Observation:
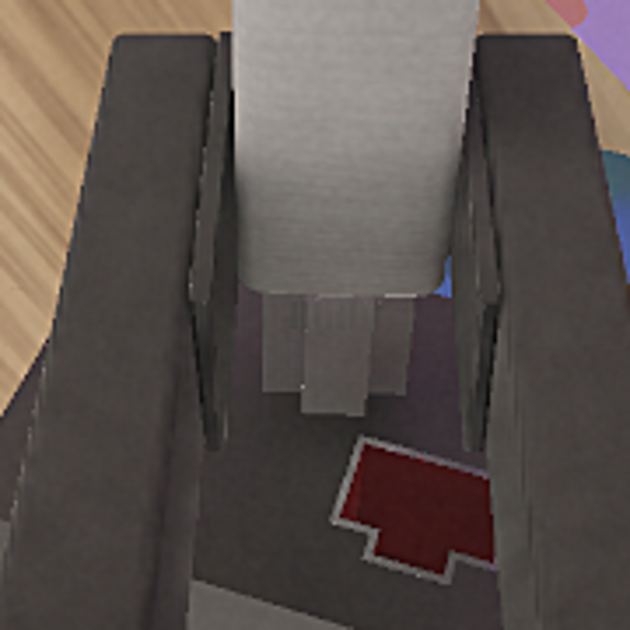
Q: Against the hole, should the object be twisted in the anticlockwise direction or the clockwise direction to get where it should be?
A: clockwise
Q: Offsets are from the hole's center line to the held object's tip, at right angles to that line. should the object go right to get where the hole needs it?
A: yes
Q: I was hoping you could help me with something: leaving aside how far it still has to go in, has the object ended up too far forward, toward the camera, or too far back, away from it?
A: back
